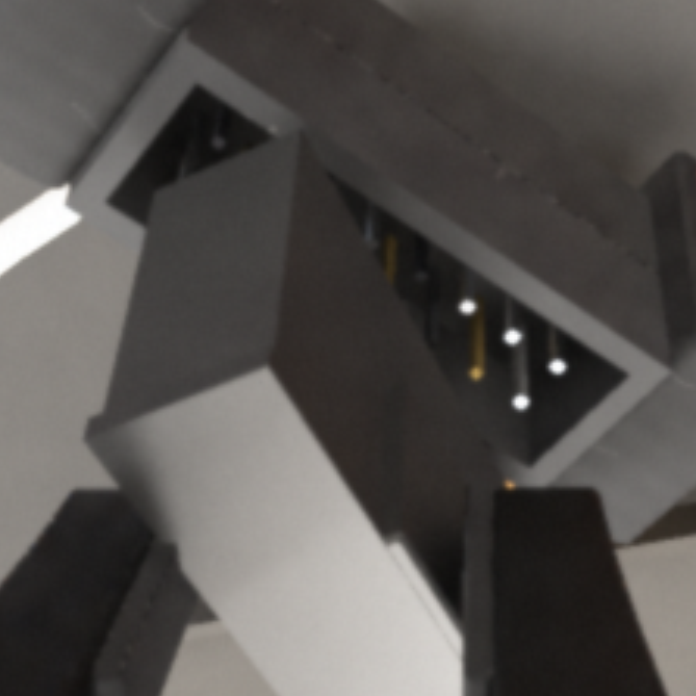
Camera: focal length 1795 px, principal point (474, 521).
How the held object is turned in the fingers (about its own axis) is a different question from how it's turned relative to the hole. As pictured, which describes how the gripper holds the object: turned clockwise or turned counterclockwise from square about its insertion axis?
It's held turned counterclockwise from square.

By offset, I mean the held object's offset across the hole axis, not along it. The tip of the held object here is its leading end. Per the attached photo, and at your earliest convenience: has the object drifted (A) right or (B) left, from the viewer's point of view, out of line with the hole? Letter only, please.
B

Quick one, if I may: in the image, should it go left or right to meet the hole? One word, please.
right

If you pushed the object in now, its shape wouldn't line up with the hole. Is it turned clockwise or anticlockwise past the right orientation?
It's turned clockwise past it.

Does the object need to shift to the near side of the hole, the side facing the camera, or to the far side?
near

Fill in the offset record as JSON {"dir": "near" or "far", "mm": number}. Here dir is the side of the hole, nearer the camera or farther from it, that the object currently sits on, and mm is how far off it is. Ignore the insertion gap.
{"dir": "far", "mm": 6.0}

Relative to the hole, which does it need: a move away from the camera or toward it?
toward
